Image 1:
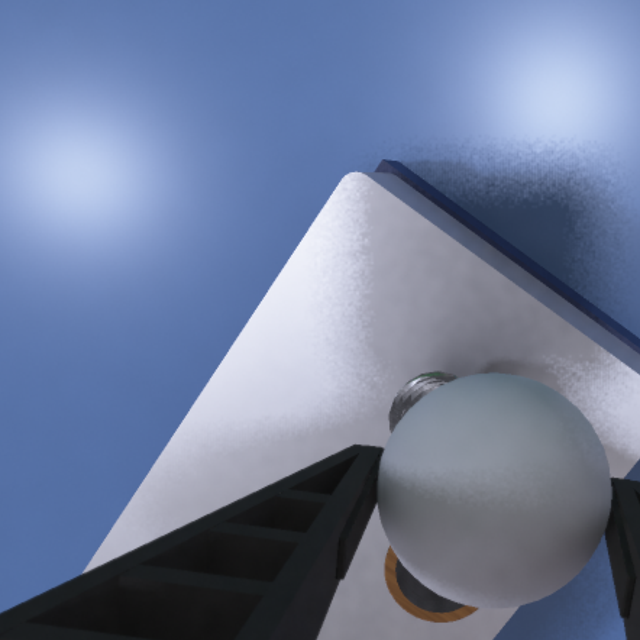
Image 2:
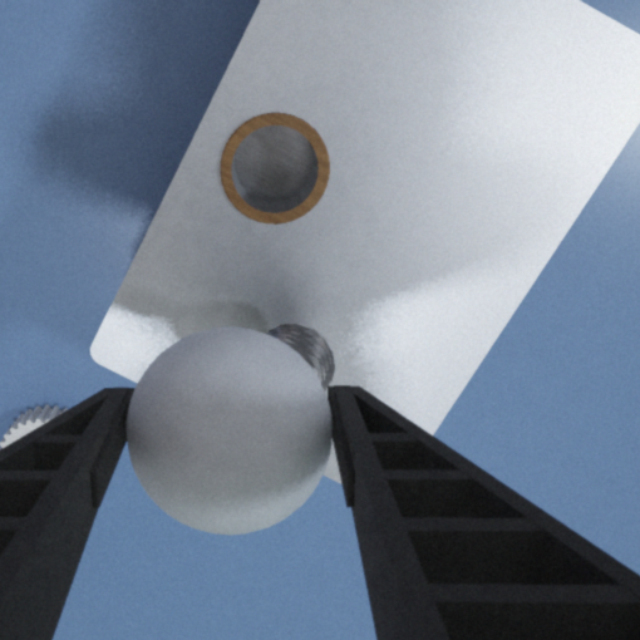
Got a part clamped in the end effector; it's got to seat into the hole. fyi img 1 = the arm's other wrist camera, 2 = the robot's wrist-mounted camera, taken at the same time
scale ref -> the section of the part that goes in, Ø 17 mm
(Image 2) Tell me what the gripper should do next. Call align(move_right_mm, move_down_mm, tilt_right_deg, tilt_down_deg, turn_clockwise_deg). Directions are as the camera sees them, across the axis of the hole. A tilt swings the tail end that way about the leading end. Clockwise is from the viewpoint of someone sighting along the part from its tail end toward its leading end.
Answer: align(-5.1, -36.8, 19, 0, 0)
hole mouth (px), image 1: [438, 572]
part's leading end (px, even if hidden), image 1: [432, 415]
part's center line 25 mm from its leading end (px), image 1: [470, 461]
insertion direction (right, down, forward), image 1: [0.06, -0.24, 0.97]
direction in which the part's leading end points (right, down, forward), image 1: [-0.27, -0.28, 0.92]
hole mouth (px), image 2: [274, 169]
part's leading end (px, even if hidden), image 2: [296, 360]
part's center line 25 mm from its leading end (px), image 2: [254, 403]
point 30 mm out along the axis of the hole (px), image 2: [277, 188]
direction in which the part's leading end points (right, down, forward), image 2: [0.39, -0.28, 0.88]
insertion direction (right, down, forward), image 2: [0.06, -0.30, 0.95]
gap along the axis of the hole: 14.2 mm
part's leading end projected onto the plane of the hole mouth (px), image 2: [294, 339]
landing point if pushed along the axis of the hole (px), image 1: [439, 397]
